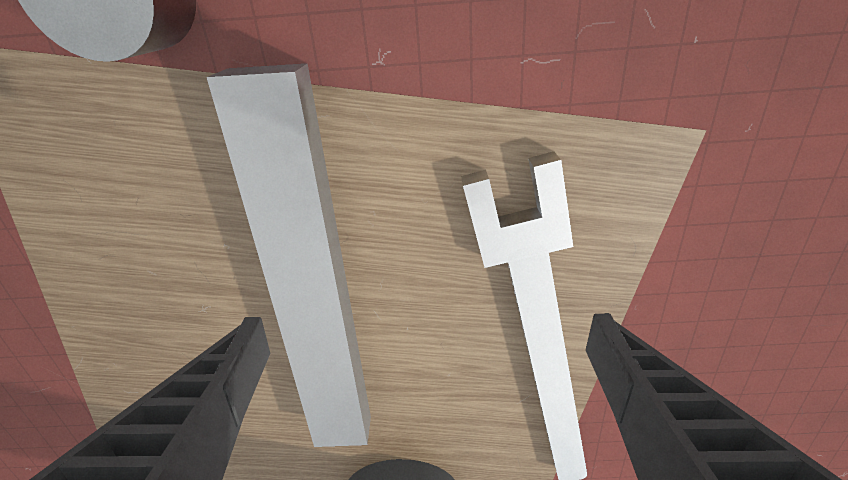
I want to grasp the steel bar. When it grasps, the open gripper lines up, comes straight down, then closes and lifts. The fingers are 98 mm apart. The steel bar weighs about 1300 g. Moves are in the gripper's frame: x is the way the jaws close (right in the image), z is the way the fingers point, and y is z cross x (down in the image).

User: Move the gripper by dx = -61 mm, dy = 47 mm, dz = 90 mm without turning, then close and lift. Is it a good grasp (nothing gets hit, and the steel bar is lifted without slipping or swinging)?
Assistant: Yes

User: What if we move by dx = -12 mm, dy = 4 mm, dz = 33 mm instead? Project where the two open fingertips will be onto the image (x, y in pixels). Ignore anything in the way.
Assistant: (263, 283) and (525, 280)
